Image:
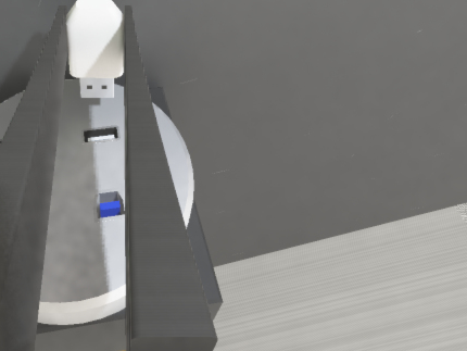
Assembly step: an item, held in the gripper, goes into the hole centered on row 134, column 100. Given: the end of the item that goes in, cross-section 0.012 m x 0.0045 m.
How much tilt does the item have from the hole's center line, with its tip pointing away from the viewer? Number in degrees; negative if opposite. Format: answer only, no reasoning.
-4
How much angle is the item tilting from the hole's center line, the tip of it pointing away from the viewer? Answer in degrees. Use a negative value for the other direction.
-4
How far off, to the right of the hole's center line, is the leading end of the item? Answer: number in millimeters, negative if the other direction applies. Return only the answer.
-0.3
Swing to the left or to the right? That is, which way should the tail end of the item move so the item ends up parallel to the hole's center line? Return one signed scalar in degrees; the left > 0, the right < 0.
1
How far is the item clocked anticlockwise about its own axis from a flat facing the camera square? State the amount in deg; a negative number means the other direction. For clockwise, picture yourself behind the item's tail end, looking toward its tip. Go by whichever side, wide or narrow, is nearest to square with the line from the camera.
-4
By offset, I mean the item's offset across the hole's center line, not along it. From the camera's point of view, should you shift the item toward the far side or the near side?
The near side
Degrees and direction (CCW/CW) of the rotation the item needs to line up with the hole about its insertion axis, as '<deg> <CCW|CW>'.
8 CCW
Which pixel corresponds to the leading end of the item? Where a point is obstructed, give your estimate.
[97, 93]
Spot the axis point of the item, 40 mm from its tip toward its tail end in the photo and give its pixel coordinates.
[94, 4]
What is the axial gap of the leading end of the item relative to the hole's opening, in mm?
11.3 mm
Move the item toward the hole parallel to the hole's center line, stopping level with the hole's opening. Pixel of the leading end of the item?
[98, 112]
